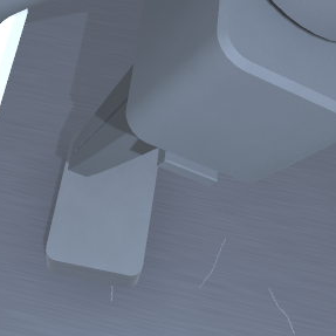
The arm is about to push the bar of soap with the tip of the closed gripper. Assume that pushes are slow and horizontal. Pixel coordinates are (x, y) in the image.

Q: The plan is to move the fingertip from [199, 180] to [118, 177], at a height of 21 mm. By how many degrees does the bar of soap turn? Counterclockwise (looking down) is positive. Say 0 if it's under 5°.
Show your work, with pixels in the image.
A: In the image, it goes mostly left.
The center of mass is at [103, 207]. Projected to the push's height, it's at [104, 202].
The push's line passes above the center of mass.
Pushing left, above the center of mass, turns it counterclockwise.
Answer: 18
